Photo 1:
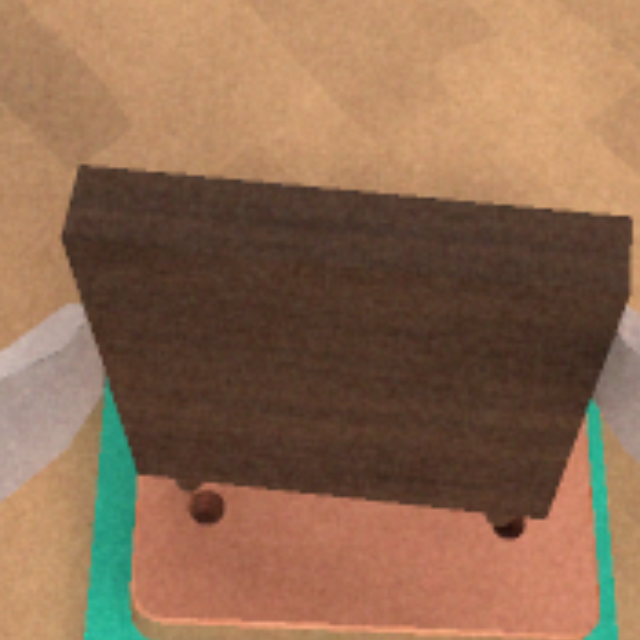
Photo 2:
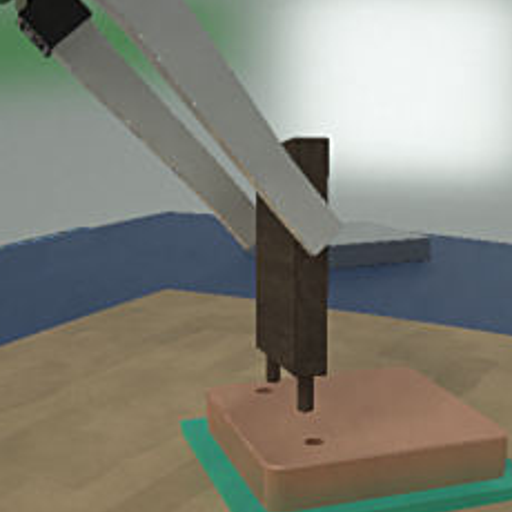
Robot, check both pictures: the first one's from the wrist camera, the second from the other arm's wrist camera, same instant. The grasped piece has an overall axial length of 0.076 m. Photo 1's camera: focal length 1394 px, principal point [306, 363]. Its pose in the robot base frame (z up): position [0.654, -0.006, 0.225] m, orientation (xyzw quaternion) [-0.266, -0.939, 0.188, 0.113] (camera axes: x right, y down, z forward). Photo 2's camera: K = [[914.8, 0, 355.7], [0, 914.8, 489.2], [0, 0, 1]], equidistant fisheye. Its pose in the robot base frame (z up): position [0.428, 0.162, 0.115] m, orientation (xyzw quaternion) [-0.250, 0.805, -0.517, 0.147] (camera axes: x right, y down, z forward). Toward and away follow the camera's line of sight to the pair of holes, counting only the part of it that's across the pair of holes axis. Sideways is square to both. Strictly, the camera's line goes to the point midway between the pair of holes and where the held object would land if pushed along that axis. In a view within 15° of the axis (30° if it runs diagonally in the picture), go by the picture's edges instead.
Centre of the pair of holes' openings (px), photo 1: [359, 515]
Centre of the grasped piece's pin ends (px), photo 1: [343, 496]
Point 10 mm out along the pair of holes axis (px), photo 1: [368, 494]
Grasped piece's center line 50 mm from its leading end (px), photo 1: [345, 343]
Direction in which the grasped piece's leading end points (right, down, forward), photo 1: [0.02, 0.46, 0.89]
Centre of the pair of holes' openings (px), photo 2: [287, 414]
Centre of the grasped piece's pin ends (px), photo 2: [288, 395]
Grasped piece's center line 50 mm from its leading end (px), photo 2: [288, 232]
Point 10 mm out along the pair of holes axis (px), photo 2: [287, 383]
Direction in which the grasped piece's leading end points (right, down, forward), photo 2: [-0.01, 0.96, 0.29]
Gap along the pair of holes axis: 4.9 mm
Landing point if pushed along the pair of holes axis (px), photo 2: [288, 410]
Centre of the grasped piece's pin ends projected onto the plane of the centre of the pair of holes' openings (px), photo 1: [339, 506]
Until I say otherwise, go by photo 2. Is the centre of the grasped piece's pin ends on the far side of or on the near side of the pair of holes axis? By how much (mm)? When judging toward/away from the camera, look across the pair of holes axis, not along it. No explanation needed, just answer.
Far side, 3.4 mm
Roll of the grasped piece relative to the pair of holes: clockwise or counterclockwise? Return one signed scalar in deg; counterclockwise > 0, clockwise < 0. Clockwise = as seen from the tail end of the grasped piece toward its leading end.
-6.5
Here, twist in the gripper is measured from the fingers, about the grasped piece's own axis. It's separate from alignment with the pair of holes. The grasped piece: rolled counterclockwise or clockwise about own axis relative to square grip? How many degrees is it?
Clockwise, 6.4°
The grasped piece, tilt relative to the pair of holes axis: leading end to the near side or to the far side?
Near side
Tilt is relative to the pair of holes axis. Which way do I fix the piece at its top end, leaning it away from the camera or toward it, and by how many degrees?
Toward the camera, 8.0°
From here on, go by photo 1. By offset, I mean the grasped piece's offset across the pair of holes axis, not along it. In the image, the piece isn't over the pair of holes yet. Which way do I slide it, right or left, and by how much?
Right, 3.5 mm
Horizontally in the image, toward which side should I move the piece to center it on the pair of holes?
The right.
